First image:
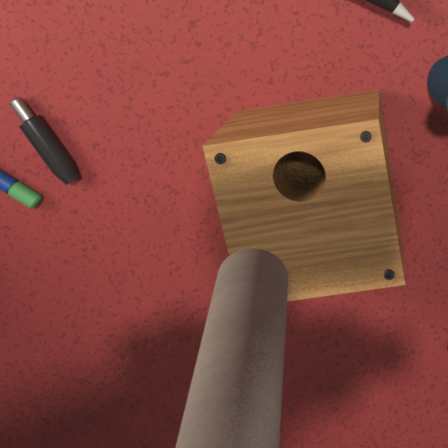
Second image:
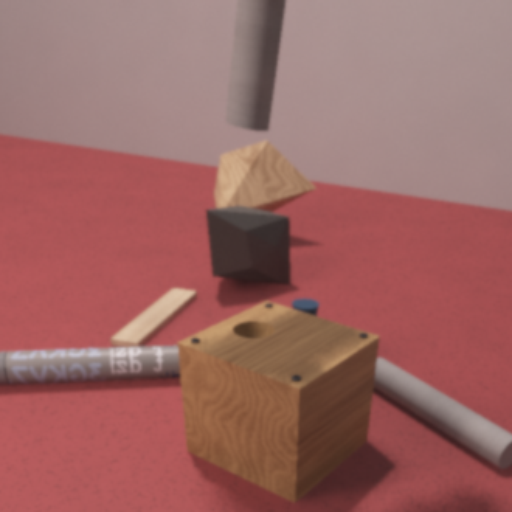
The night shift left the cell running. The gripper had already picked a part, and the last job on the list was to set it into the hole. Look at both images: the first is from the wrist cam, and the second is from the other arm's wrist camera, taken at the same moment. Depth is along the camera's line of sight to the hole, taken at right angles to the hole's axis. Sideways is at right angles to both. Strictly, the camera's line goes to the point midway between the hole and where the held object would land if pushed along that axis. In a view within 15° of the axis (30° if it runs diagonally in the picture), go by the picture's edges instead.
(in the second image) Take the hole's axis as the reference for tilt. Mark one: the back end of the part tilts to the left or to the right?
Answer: right

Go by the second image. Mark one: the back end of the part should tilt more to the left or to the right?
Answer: left

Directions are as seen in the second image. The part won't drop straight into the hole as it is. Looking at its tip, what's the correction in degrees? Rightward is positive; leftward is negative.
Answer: +8°

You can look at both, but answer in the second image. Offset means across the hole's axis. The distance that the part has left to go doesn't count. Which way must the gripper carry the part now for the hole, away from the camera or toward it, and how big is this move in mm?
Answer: Toward the camera, 1 mm.

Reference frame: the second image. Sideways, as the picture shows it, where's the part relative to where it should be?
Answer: Too far left

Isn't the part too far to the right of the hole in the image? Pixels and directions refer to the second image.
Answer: No
